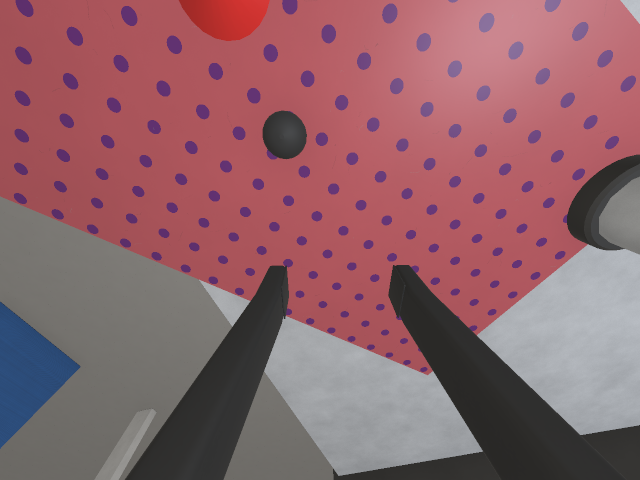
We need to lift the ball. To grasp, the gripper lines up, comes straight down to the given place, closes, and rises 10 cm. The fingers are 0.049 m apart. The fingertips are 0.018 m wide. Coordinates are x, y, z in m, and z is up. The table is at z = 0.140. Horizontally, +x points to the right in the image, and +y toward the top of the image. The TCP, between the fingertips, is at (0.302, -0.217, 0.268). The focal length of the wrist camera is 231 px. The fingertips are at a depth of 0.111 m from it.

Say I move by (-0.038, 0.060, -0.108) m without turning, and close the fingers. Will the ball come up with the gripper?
Yes.

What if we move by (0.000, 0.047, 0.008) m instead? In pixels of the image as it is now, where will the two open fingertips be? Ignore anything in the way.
(277, 186) and (413, 186)

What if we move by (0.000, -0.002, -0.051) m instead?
(296, 238) and (368, 238)

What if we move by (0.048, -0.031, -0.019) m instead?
(372, 303) and (452, 302)

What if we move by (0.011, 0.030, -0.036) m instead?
(311, 199) and (398, 198)
